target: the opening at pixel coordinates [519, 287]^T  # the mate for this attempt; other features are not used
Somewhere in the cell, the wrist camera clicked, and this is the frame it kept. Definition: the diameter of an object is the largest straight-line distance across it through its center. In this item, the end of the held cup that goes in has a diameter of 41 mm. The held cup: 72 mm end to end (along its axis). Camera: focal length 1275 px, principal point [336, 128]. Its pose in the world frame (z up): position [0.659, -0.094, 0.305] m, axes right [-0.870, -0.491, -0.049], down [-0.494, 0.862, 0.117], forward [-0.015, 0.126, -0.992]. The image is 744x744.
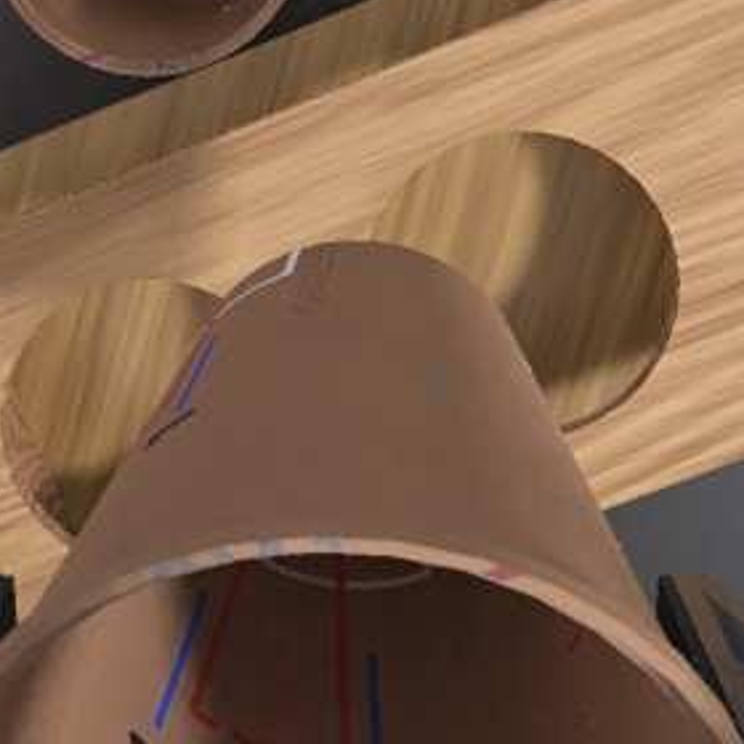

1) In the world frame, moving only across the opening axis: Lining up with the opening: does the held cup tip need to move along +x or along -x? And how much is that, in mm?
21.3 mm -x

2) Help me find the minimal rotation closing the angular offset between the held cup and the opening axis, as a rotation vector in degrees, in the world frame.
[9, 6, 0]

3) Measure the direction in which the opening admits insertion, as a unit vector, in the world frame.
[0.00, 0.00, -1.00]

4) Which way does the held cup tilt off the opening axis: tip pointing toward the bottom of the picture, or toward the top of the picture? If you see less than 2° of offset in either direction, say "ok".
Up

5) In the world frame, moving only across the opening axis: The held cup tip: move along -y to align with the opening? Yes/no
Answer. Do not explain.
Yes

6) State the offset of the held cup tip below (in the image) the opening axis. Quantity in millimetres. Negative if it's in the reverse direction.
0.5

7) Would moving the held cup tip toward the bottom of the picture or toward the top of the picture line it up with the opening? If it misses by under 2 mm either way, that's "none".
none

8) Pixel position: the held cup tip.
[357, 395]

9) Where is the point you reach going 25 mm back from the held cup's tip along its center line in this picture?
[352, 515]

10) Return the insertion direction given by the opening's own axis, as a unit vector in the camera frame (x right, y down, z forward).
[0.05, -0.12, 0.99]

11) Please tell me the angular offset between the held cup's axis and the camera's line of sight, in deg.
29.2

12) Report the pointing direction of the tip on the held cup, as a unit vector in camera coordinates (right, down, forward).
[0.04, -0.30, 0.95]

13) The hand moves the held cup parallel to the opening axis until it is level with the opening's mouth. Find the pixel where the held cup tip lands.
[368, 288]

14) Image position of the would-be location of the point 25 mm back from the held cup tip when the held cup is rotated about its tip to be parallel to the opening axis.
[349, 474]

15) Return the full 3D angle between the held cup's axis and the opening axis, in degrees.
10.6
